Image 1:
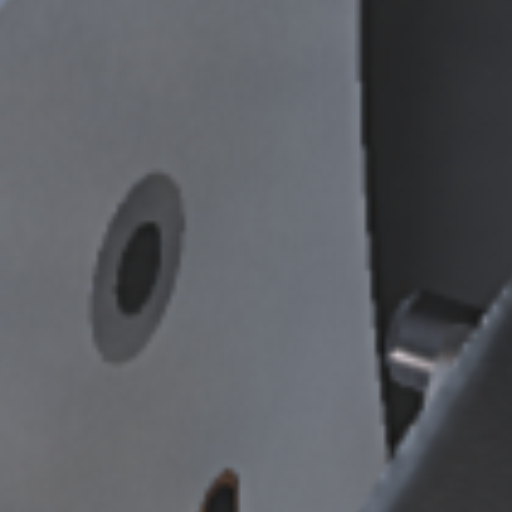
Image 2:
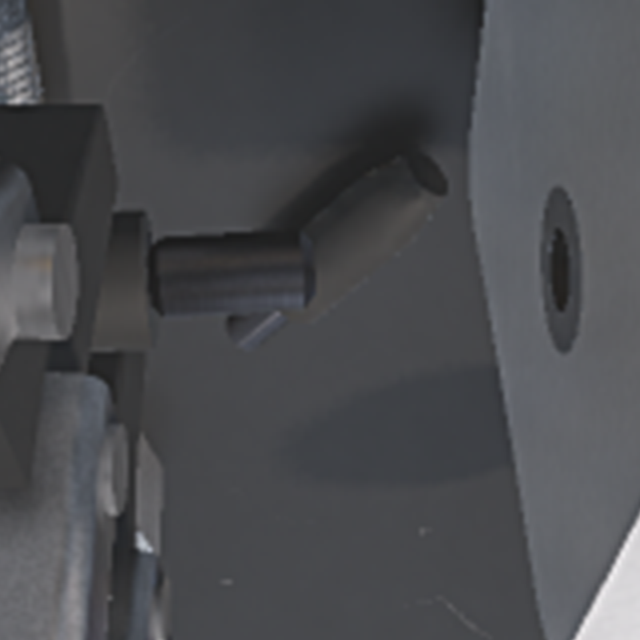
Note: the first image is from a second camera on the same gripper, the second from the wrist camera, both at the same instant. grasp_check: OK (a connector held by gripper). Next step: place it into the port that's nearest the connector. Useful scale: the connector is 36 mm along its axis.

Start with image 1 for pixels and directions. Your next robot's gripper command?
Tilt the connector's tail end 3.1° up in the image, pivoting on its tip. Shift the connector 1 mm down in the image and 1 mm toward the camera. Then guide it straight in.
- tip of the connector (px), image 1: (398,331)
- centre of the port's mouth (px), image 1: (138,268)
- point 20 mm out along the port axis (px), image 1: (443,358)
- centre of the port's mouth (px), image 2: (560,270)
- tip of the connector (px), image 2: (312,267)
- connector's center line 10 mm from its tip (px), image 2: (164,277)
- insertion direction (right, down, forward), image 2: [1.00, -0.03, 0.03]
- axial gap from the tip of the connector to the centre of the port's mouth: 17 mm
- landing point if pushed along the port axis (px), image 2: (557,258)
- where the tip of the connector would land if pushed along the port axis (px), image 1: (146,256)
